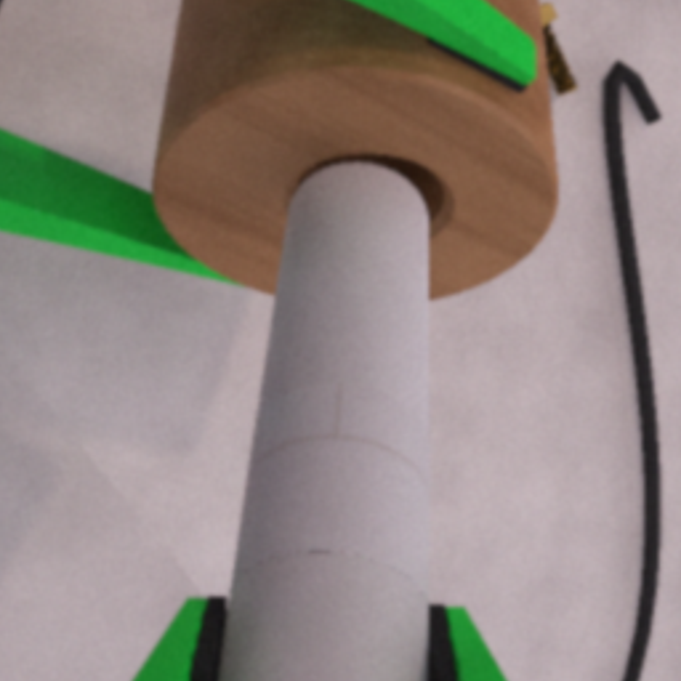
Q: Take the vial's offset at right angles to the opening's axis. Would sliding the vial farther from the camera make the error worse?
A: No

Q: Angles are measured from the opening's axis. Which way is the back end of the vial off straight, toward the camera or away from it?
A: Toward the camera, by 20°.

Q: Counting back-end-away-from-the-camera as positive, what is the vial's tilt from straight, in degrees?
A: -20 degrees

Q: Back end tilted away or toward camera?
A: toward

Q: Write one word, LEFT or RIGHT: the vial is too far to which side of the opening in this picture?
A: LEFT

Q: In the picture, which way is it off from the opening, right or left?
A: left

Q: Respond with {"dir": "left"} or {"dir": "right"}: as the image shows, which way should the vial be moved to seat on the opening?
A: {"dir": "right"}
